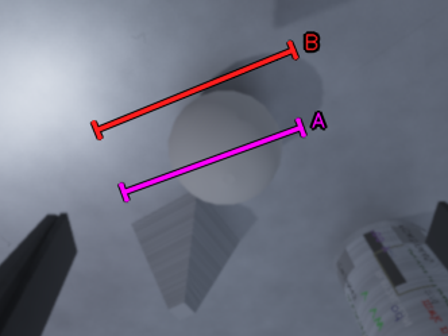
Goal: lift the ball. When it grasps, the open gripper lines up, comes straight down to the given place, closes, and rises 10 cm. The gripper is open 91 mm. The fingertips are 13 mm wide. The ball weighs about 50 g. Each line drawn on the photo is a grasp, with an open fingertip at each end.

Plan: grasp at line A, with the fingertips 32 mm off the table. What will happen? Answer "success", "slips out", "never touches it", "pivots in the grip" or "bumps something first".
success
